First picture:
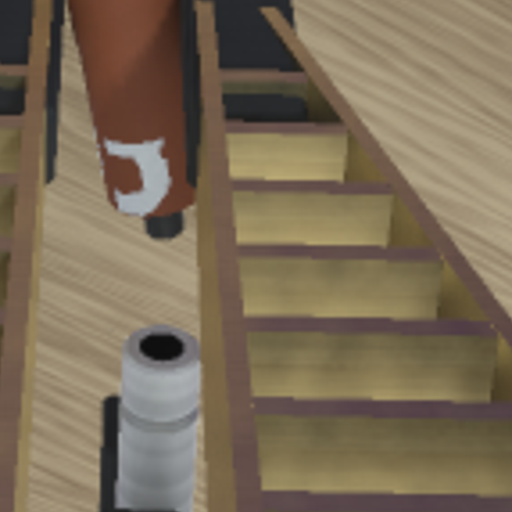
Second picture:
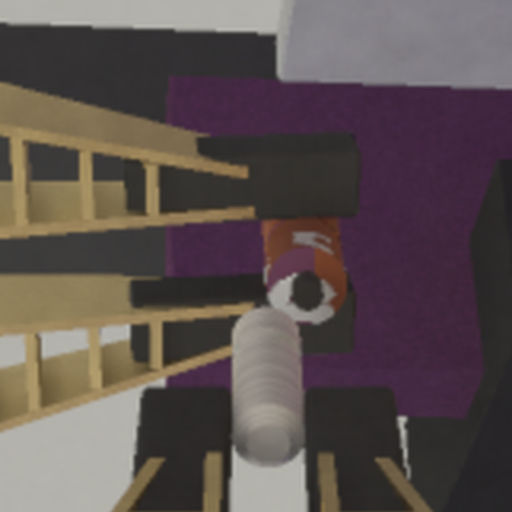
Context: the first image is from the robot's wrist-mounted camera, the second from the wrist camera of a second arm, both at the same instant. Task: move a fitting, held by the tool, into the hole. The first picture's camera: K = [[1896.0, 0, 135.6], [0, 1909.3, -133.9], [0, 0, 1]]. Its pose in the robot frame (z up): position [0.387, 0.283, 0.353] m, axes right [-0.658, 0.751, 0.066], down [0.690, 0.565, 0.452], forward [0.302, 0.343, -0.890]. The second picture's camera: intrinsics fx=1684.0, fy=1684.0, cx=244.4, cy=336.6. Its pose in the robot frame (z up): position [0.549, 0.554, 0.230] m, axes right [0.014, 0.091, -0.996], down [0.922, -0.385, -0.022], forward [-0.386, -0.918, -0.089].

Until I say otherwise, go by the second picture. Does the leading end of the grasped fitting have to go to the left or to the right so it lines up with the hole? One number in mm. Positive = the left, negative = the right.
5.2
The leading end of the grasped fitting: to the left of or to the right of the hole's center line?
Right
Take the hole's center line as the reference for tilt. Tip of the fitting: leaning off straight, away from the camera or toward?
Toward
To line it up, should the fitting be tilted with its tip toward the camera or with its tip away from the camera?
Tilt it 11° with its tip away from the camera.
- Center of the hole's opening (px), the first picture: [162, 346]
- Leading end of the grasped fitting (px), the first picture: [165, 229]
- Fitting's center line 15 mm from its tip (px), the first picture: [141, 95]
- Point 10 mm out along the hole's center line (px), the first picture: [166, 259]
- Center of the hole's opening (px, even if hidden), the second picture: [266, 335]
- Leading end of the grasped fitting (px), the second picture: [307, 296]
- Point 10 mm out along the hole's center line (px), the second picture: [265, 296]
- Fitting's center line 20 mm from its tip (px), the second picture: [303, 256]
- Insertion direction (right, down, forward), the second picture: [0.00, 0.47, -0.88]
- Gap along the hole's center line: 10.0 mm
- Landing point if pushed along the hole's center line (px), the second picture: [310, 335]
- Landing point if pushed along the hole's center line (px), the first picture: [161, 314]
